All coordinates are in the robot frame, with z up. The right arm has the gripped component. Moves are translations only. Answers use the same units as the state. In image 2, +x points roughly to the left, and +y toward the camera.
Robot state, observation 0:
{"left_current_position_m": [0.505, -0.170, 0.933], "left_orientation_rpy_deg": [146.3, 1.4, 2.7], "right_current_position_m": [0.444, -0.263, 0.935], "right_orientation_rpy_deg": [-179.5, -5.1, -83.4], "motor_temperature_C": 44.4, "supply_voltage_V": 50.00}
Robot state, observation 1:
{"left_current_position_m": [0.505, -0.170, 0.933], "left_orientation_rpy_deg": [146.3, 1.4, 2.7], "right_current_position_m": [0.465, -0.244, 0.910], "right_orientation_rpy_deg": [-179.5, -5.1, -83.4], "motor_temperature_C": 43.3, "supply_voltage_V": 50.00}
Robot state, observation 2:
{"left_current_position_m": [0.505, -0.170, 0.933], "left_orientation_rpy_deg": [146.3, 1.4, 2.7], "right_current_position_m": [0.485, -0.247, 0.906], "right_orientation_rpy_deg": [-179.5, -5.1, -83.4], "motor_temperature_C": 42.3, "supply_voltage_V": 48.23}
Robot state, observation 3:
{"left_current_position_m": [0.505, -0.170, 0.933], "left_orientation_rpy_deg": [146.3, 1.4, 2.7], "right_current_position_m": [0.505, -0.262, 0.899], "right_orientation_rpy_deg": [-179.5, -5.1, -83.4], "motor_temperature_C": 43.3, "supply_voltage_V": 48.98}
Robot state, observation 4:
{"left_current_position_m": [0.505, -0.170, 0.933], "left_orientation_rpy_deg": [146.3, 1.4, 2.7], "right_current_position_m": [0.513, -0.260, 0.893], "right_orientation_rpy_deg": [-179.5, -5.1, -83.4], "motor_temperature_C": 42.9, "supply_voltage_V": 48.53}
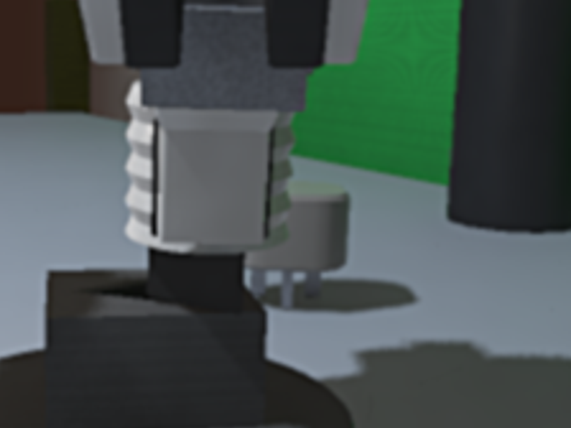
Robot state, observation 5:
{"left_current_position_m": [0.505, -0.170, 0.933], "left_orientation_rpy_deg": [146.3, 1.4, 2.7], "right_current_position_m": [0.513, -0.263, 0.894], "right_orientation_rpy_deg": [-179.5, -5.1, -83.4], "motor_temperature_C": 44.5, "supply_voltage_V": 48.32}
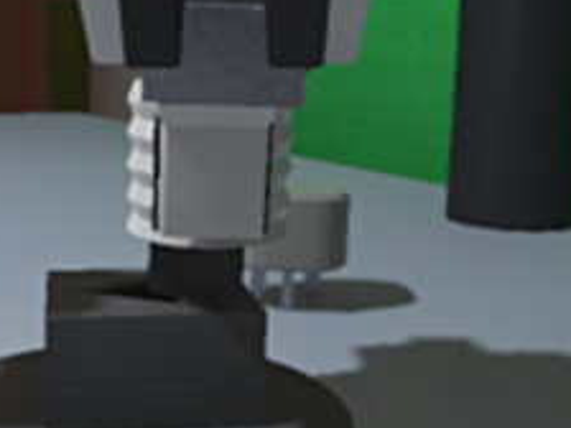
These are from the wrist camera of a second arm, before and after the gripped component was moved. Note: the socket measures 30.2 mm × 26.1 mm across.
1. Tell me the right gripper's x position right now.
0.513 m
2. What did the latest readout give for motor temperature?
44.5 C
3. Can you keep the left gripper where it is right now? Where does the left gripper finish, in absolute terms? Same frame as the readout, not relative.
[0.505, -0.170, 0.933]
